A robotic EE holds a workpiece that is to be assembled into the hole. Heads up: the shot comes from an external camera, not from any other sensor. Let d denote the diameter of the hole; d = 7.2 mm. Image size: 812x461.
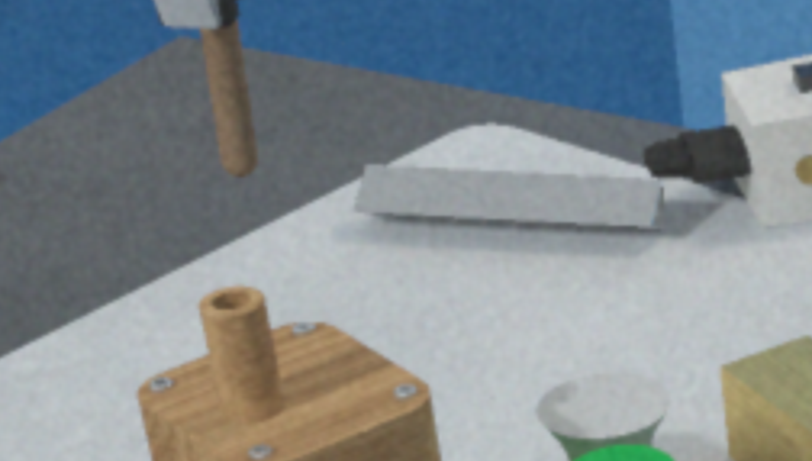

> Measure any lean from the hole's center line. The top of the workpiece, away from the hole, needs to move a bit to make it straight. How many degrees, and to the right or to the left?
2° to the left
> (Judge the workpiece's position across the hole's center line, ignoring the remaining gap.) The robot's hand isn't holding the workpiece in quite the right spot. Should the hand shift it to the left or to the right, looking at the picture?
It should shift it to the left.
